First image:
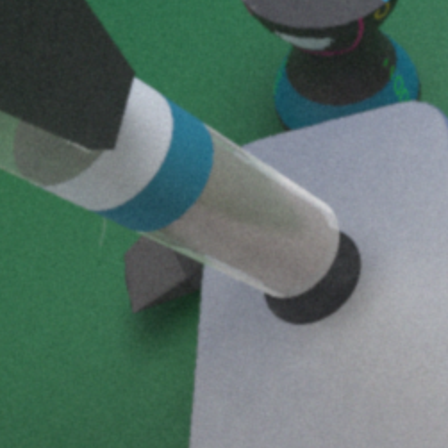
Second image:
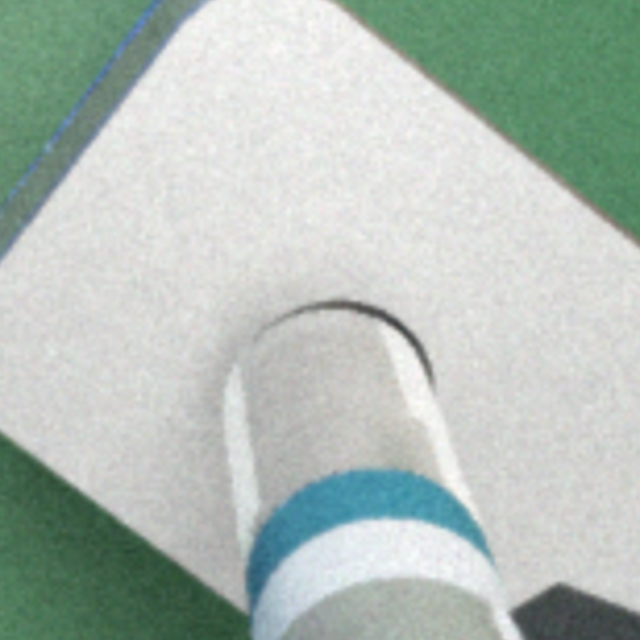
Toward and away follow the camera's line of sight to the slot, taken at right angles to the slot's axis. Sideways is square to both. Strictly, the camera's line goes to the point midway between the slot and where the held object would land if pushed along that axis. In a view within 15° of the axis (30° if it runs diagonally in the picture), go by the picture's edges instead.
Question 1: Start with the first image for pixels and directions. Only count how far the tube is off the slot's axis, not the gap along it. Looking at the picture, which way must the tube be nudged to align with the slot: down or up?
Down
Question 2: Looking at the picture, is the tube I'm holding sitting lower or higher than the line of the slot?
higher
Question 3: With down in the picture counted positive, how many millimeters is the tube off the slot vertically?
-1.9 mm
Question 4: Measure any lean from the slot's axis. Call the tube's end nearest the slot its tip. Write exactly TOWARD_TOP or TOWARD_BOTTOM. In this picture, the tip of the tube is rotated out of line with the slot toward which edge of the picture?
TOWARD_TOP
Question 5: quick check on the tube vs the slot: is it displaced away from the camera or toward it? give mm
away from the camera, 1.9 mm
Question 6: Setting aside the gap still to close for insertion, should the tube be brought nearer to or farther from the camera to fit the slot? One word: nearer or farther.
nearer
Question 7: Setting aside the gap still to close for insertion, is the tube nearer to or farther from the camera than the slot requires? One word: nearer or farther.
farther
